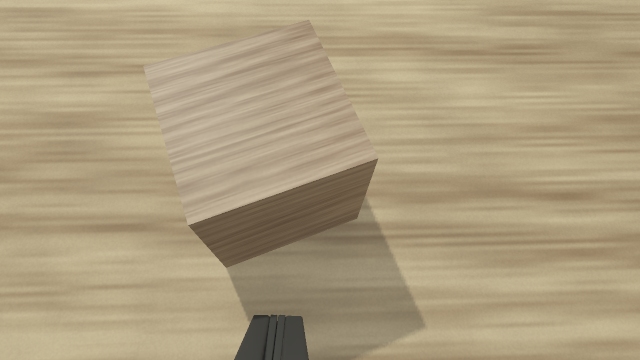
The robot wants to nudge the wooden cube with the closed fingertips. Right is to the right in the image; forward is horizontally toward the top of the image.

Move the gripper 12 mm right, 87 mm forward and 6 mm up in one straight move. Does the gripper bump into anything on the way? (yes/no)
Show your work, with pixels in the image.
Path of the gripper's tip: [278, 336] to [319, 78]
Height above the table: 14 mm to 20 mm
After 25 mm, a finger hits the wooden cube at [270, 228].
Answer: yes
